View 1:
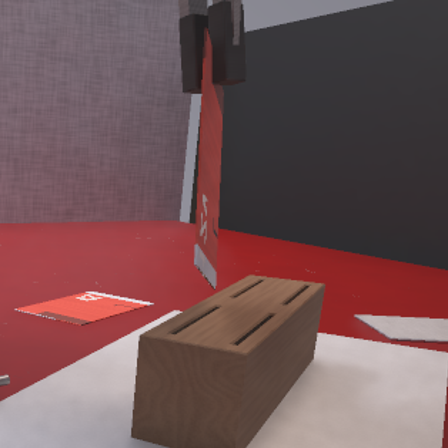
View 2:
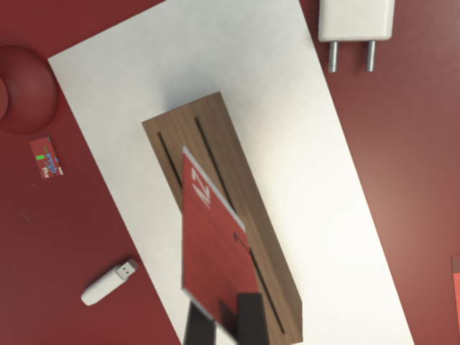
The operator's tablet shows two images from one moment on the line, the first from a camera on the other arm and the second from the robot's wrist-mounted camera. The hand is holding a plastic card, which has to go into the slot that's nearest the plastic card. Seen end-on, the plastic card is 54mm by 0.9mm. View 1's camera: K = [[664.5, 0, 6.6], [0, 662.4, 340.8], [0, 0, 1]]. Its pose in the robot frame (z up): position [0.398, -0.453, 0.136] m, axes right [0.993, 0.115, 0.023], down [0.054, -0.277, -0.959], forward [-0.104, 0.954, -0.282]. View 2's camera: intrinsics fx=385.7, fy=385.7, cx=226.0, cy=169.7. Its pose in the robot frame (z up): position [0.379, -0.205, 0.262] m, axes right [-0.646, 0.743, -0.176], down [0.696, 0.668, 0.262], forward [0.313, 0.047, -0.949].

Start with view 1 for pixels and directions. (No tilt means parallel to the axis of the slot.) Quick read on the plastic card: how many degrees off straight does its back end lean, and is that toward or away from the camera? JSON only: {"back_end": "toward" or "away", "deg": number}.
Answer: {"back_end": "away", "deg": 20}
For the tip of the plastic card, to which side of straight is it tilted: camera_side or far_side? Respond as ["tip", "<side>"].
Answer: ["tip", "camera_side"]
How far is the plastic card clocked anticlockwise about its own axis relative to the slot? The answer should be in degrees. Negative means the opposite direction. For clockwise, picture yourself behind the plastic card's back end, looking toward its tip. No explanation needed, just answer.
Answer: 9
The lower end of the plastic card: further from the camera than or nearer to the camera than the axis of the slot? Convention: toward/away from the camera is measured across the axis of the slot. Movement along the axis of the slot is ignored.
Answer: further
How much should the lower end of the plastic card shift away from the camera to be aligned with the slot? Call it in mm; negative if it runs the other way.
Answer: -6.4
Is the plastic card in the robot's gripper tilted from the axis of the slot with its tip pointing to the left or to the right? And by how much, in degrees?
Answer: right, 4°
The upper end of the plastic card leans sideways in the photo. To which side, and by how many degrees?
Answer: Left, 4°
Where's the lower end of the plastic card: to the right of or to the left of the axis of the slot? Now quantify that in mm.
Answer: right, 1.6 mm
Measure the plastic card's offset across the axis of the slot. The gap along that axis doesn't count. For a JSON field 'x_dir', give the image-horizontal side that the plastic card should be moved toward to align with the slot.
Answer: left
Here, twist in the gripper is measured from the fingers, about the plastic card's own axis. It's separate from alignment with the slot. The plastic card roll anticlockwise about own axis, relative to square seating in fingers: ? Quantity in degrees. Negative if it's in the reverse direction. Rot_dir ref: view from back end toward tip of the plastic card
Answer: 31
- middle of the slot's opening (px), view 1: [197, 318]
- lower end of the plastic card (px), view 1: [205, 278]
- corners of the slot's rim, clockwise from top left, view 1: [170, 332], [216, 305], [220, 306], [174, 333]
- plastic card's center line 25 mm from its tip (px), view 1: [208, 214]
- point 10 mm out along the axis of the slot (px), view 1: [200, 292]
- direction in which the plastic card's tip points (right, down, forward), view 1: [-0.06, 1.00, -0.07]
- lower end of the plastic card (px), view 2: [215, 188]
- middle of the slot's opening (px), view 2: [215, 168]
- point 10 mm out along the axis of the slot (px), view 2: [211, 173]
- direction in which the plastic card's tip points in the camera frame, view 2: [-0.09, -0.48, 0.87]
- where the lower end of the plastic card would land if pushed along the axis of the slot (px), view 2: [221, 179]
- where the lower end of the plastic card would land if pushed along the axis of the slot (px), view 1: [201, 314]
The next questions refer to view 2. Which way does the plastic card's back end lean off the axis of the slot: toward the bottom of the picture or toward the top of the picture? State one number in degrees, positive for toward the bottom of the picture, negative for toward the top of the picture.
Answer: 13
